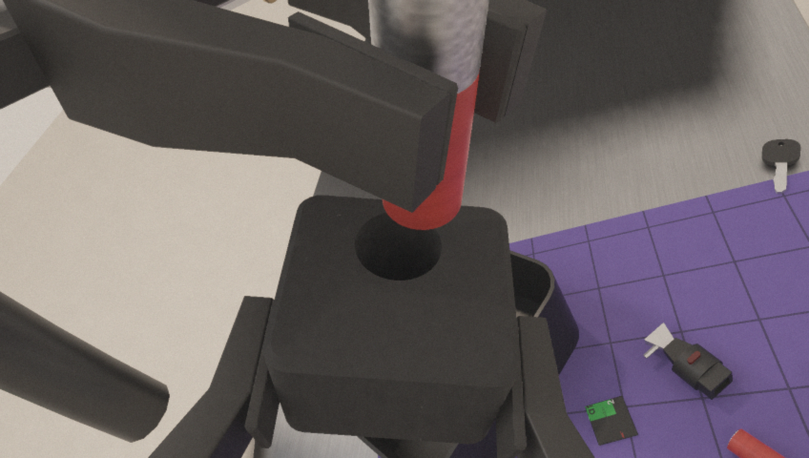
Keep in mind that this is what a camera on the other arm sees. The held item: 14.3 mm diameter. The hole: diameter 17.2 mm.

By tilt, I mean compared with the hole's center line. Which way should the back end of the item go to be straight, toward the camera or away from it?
Away from the camera, by 5°.
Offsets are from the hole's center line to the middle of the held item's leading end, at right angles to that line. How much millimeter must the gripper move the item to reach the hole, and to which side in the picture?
4 mm to the left
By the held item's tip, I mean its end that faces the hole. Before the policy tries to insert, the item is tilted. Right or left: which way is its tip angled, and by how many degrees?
Right, 3 degrees
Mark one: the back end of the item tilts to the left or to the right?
left
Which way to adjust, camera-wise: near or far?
Near.
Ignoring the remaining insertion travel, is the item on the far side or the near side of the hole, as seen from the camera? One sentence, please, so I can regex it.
It is on the far side.
